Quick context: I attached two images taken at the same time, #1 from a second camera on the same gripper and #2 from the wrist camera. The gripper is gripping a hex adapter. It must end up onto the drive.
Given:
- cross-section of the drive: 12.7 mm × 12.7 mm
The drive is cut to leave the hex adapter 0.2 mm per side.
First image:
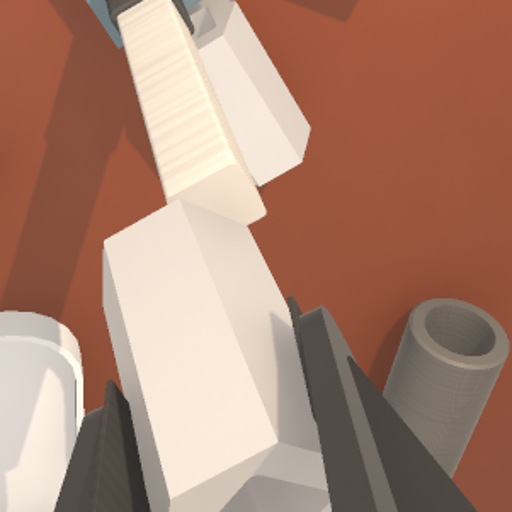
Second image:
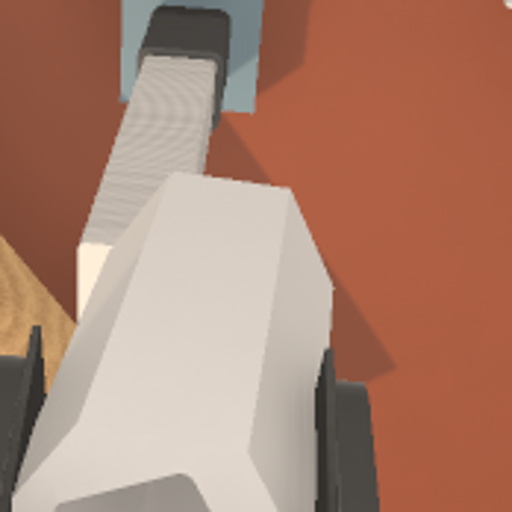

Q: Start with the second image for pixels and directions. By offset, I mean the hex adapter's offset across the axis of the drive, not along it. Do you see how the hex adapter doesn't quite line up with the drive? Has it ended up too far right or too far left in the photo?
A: It's ended up too far right.

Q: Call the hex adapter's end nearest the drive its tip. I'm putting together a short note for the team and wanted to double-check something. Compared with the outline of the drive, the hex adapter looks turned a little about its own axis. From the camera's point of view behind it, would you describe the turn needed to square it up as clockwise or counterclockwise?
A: Clockwise

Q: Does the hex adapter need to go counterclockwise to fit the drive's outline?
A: No

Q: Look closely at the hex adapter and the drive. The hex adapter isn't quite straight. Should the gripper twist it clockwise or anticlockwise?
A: clockwise

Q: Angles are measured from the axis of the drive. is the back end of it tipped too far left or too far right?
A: left

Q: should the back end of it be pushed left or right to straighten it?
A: right

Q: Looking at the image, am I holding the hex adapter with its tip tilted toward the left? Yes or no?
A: No

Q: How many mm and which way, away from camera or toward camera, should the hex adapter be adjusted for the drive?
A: 7 mm away from the camera.
